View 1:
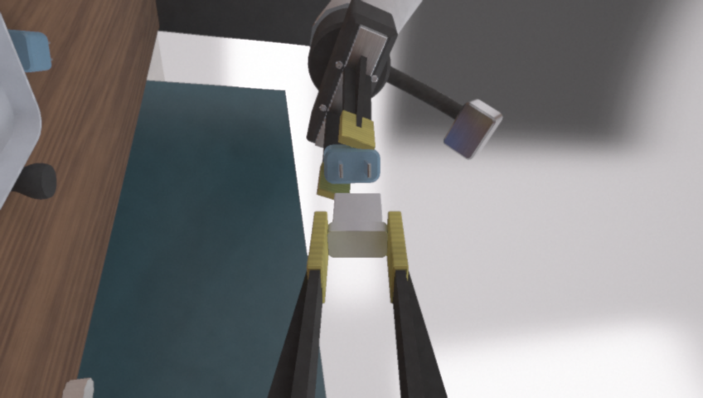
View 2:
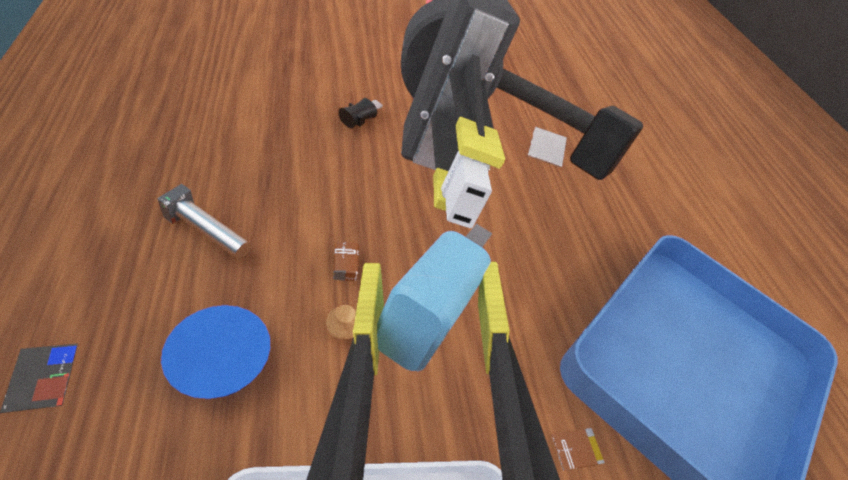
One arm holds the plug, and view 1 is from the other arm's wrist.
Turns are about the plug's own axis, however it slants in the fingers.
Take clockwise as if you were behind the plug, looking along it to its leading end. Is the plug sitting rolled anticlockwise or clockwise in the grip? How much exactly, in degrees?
Clockwise, 22°
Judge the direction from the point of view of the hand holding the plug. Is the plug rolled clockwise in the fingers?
Yes
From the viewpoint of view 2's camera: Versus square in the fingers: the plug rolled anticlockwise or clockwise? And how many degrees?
Clockwise, 22°
